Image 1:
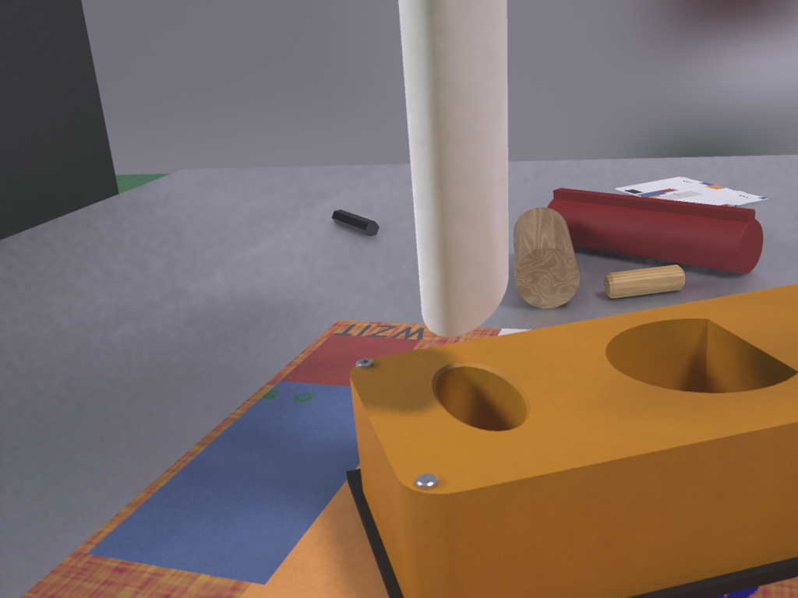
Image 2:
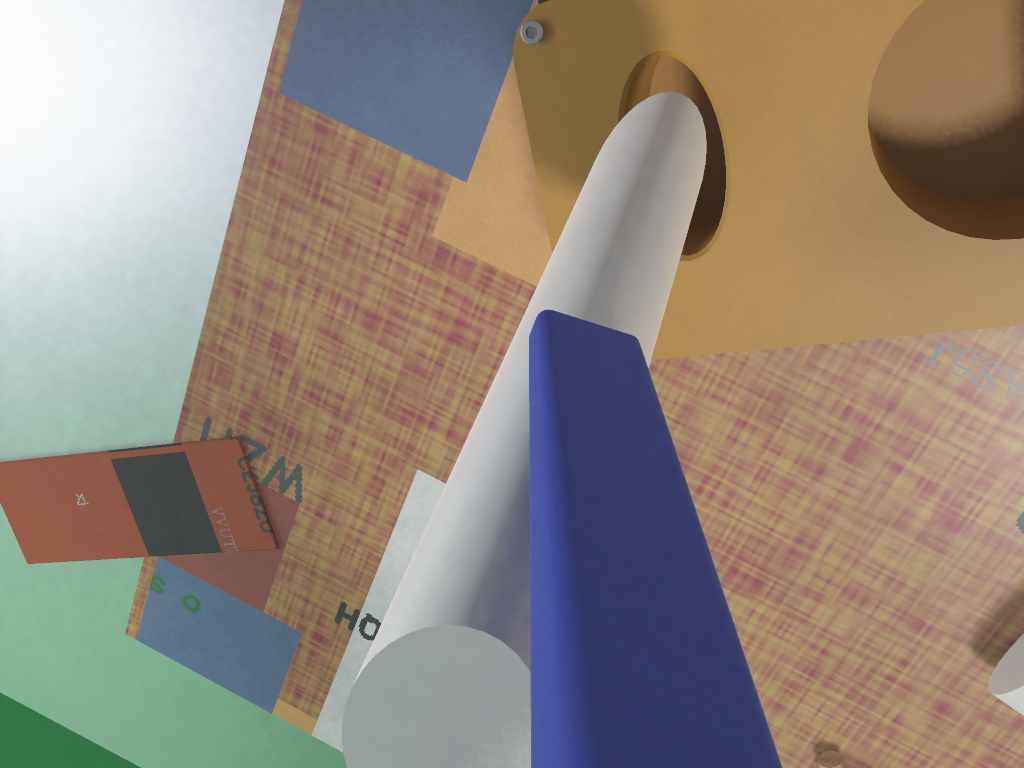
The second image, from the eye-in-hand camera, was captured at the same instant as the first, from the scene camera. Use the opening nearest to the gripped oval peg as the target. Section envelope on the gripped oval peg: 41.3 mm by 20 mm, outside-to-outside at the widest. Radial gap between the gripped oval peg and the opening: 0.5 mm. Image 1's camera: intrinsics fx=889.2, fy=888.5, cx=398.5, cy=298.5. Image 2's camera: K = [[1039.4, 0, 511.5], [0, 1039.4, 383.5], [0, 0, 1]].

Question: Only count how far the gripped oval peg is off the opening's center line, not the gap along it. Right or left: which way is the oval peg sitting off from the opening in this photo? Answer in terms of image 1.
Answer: left
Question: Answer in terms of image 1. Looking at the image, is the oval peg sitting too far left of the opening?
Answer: Yes
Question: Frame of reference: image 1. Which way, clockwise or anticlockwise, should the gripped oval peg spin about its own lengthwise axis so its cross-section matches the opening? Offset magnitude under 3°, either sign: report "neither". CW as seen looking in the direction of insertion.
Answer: Anticlockwise
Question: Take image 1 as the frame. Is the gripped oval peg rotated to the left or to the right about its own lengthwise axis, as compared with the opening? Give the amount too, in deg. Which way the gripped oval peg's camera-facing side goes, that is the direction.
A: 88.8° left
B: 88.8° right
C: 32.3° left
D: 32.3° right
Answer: C
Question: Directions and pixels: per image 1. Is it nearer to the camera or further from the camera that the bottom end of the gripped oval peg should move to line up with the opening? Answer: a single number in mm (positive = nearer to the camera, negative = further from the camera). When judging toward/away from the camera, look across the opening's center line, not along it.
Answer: 0
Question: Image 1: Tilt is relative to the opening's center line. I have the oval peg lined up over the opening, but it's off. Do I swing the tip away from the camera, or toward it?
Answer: Toward the camera.
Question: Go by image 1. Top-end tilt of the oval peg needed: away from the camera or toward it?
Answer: The top end needs tilting 15.4° away from the camera.
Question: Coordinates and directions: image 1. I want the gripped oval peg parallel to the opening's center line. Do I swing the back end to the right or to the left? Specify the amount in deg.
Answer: 1.4° left
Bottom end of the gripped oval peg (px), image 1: [466, 288]
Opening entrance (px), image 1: [479, 393]
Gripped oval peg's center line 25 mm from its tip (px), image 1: [462, 200]
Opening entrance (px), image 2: [673, 159]
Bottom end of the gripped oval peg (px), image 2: [640, 192]
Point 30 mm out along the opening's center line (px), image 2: [649, 191]
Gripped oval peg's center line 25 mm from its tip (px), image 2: [613, 264]
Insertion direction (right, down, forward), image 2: [0.29, -0.39, 0.88]
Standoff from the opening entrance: 30 mm
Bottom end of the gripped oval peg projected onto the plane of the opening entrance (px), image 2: [665, 160]
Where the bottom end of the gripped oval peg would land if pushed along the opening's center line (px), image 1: [473, 394]
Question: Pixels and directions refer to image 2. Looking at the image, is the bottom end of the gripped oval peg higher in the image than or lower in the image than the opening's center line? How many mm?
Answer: 0 mm
